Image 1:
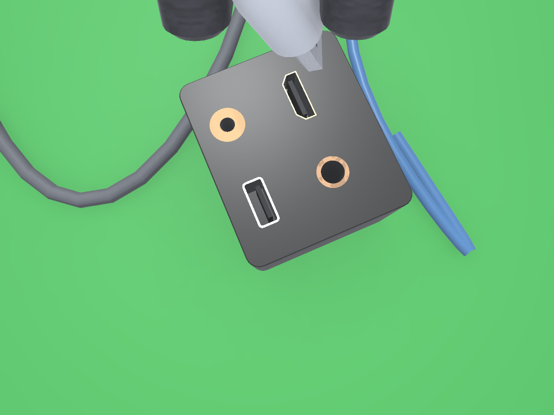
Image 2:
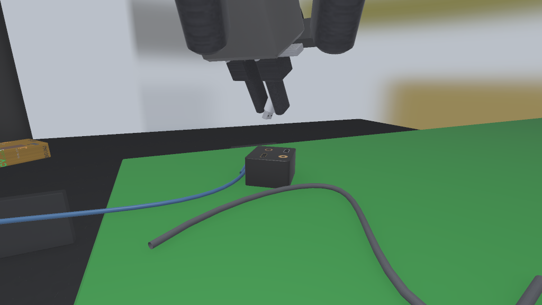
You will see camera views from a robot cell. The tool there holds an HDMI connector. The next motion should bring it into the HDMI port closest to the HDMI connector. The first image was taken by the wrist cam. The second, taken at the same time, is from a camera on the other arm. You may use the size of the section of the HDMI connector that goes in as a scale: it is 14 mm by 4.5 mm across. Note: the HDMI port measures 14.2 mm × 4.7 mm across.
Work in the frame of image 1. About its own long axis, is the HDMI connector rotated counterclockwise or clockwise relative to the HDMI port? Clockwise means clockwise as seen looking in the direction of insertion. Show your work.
Across its tip, its midline runs from [299, 39] to [321, 34]
Matched to the HDMI port, that would run from [300, 43] to [320, 30]
So it's rolled about 23° clockwise
So: Clockwise
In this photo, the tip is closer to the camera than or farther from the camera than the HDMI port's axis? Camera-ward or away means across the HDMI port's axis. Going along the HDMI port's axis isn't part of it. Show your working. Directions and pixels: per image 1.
Image 1: tip at [310, 36], HDMI port at [297, 96]
Image 2: tip at [267, 118], HDMI port at [263, 155]
Let g be the gap along the axis, d the offset away from image 1's camera, and s the offset to the right in image 1
s ≈ 1.3 mm
In image 1 it looks 11.3 mm out along the axis: 0.41 g + 0.91 d - 0.01 s = 11.3
In image 2 it looks 40.5 mm out along the axis: 0.96 g - 0.2 d + 0.19 s = 40.5
Solving: g = 40.7 mm, d = -5.9 mm
So: Closer
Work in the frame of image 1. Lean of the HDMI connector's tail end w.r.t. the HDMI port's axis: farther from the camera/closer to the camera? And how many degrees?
Closer, 7°
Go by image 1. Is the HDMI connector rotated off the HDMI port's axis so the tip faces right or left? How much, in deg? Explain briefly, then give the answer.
Tip at [310, 36]
10 mm back along its center line: [293, 10]
If it were straight, that would be at [314, 4]
The difference has a component of 20.5 px left
At about 5.83 px/mm, that's 20.5 / 5.83 = 3.5 mm
Its tail end leans asin(3.5 / 10) = 20° that way, so its tip points right
So: Right, 20°
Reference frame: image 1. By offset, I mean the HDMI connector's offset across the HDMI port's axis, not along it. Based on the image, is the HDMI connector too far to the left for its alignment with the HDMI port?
No
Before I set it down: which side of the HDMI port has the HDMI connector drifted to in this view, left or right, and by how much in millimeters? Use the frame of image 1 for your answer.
Right, 1.3 millimeters
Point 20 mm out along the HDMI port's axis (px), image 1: [301, 61]
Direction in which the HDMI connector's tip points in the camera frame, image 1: [0.36, 0.09, 0.93]
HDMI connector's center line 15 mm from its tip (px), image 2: [271, 105]
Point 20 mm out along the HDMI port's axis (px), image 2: [263, 137]
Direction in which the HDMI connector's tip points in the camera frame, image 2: [-0.35, 0.85, 0.39]
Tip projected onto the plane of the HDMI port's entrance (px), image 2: [266, 153]
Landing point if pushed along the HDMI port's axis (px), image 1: [299, 116]
